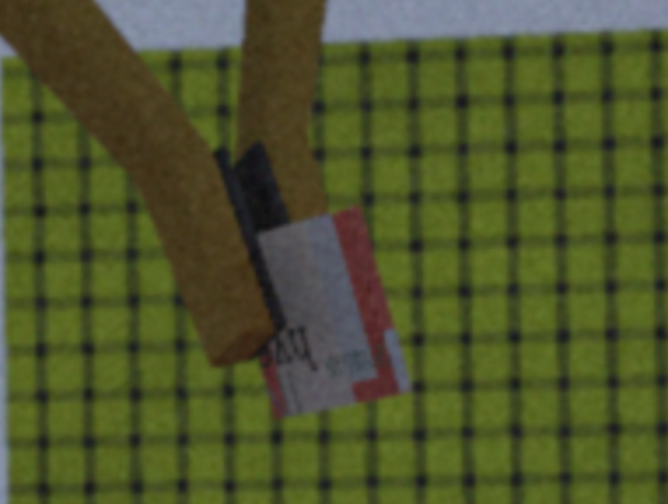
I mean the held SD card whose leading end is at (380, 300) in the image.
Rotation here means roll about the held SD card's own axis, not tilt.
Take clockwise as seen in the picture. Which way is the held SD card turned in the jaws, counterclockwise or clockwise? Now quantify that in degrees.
counterclockwise, 8°
